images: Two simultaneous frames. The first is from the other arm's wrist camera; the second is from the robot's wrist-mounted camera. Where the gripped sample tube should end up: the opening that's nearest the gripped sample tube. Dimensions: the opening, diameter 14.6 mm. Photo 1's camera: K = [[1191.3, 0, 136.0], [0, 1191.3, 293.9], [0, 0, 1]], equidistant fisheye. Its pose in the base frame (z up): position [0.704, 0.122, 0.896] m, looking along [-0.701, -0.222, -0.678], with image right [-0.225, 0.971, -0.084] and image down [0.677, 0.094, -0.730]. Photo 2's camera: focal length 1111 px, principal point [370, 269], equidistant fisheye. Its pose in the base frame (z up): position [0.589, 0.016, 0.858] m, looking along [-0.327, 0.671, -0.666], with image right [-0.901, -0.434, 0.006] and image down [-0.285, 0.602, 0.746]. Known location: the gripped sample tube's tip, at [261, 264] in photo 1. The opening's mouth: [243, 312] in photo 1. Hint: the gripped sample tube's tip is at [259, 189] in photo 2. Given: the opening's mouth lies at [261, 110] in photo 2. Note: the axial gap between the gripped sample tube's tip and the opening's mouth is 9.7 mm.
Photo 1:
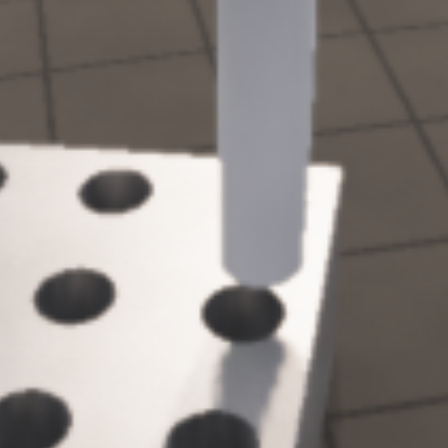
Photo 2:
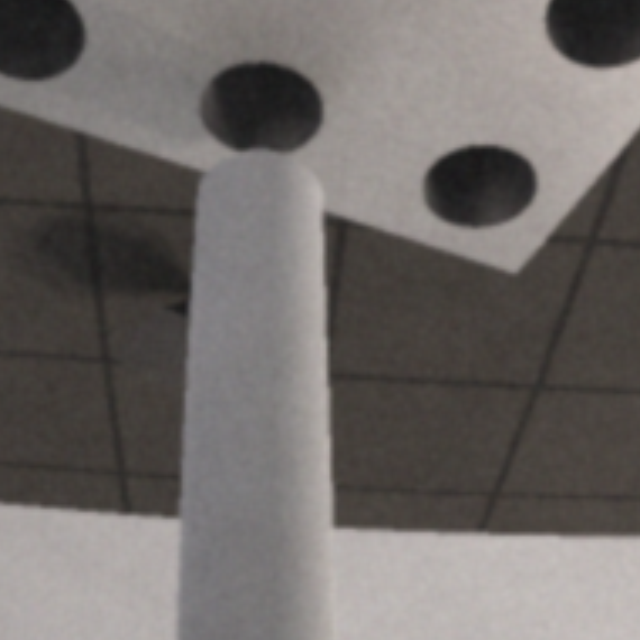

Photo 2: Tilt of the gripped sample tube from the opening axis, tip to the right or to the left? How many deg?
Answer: Left, 3°

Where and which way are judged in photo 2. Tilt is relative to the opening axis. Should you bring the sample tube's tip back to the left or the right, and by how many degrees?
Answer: The right, 3°

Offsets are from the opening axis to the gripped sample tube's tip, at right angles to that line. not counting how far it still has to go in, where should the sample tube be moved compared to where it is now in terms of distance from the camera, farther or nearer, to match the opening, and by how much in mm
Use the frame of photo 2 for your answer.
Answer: nearer, 3.3 mm

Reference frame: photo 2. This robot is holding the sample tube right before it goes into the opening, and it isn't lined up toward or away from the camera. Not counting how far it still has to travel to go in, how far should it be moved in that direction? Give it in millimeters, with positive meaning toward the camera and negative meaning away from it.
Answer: +3.3 mm

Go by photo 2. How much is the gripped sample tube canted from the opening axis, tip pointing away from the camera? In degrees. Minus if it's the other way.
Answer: -3

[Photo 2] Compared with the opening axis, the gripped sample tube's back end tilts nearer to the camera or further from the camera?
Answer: Further
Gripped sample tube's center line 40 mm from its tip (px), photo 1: [266, 43]
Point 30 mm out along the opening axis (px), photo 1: [238, 167]
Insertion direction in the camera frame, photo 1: [0.08, 0.73, 0.68]
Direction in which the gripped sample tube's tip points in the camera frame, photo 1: [0.04, 0.77, 0.64]
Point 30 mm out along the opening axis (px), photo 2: [242, 309]
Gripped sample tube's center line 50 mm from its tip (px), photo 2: [256, 614]
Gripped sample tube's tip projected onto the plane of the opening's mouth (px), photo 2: [265, 132]
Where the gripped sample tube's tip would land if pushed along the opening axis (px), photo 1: [262, 307]

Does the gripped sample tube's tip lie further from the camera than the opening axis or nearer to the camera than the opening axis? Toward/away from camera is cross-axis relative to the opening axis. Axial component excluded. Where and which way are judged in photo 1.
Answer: Further

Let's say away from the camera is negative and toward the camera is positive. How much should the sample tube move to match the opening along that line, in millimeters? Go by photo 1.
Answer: +1.1 mm

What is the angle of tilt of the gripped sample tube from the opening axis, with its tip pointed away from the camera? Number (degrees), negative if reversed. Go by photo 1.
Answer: -3

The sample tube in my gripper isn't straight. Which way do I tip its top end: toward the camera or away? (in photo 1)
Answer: Toward the camera.
